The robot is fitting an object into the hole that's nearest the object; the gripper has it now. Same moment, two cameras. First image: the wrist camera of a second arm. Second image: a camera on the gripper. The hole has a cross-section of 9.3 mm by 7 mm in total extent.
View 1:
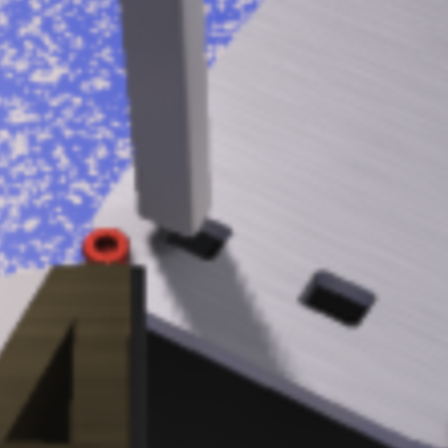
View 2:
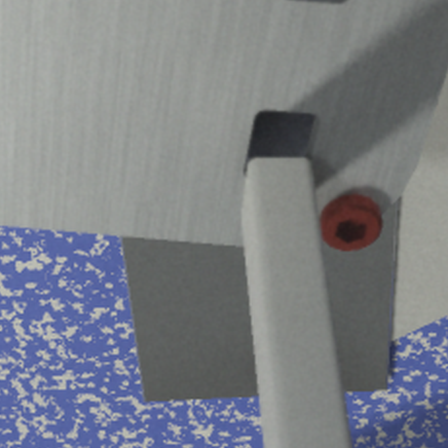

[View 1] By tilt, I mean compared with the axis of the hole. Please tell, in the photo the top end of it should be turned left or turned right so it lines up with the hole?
right

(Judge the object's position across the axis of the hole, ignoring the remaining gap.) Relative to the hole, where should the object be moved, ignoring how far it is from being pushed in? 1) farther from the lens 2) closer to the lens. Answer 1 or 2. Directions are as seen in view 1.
2

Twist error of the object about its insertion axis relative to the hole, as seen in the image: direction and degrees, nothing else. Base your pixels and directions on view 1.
counterclockwise 3°

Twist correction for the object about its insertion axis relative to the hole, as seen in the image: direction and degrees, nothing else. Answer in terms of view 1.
clockwise 3°

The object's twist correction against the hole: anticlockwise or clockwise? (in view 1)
The twist correction is clockwise.

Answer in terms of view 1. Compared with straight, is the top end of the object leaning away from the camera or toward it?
Toward

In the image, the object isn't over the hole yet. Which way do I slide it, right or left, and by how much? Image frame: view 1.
Right, 2.8 mm

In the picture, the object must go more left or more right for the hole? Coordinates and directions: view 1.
More right

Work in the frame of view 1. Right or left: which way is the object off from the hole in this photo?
It's off to the left.
